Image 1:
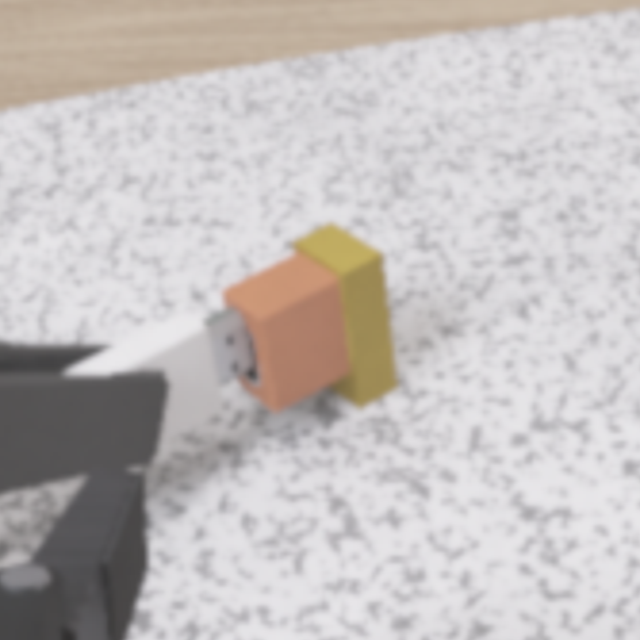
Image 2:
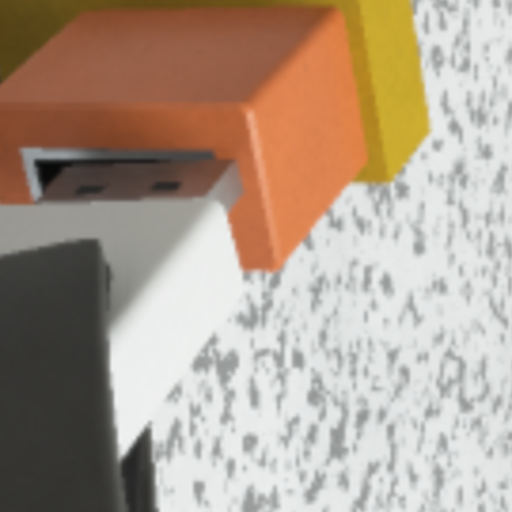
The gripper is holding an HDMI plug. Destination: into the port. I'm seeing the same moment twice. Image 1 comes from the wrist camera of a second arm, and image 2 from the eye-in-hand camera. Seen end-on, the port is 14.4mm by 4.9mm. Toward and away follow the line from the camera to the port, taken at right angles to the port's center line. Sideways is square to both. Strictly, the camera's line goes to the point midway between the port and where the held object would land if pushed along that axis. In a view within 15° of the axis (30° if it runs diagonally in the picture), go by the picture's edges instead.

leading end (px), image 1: x=243, y=339
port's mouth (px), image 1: x=248, y=352
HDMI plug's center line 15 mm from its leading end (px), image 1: x=179, y=374
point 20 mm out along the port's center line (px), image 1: x=160, y=399
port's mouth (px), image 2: x=124, y=189
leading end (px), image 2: x=158, y=188
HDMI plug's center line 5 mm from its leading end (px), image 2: x=131, y=220
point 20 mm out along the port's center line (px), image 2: x=0, y=317
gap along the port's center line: 0.3 mm
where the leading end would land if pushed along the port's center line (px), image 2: x=160, y=186
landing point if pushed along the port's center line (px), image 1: x=244, y=339

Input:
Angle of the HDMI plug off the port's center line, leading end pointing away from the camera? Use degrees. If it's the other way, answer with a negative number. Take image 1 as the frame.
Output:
2

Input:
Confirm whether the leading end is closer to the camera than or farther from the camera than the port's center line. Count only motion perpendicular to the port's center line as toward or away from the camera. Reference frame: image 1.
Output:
closer

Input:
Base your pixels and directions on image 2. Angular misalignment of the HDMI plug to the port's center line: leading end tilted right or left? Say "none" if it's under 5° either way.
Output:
none

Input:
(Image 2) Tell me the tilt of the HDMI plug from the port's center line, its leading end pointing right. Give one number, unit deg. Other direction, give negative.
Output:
-2
